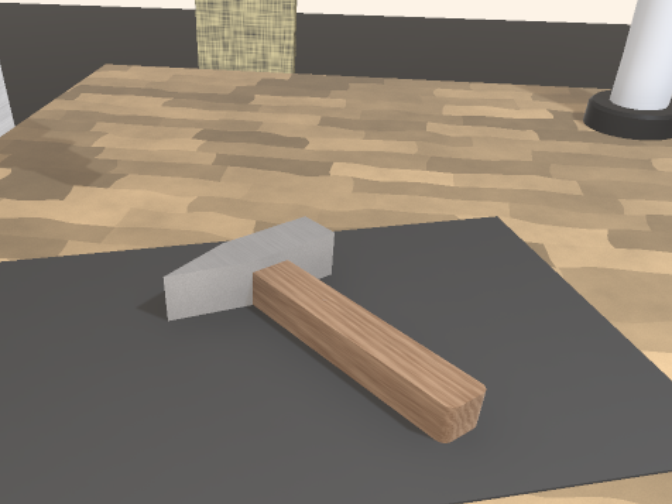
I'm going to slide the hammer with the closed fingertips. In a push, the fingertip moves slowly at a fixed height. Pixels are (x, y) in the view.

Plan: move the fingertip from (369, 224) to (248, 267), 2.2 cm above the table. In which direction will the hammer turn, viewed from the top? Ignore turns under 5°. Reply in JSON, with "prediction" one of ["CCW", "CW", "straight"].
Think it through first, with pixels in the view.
In the view, it goes mostly left.
The center of mass is at (268, 270). Projected to the push's height, it's at (268, 260).
The push's line passes through the center of mass.
Pushing left, through the center of mass, slides it with almost no turn.
Answer: {"prediction": "straight"}
